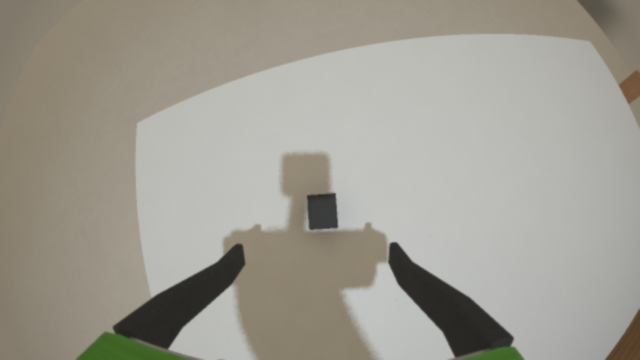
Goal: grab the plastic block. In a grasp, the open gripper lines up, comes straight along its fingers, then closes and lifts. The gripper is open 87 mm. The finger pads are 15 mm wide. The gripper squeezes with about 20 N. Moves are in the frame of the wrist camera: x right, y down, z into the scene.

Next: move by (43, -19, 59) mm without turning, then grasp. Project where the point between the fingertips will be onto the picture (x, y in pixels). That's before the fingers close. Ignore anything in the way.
(369, 211)

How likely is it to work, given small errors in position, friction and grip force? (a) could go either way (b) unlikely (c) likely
b

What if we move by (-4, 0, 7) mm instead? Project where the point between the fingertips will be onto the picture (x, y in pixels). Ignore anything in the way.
(308, 252)

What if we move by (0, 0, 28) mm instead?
(315, 244)
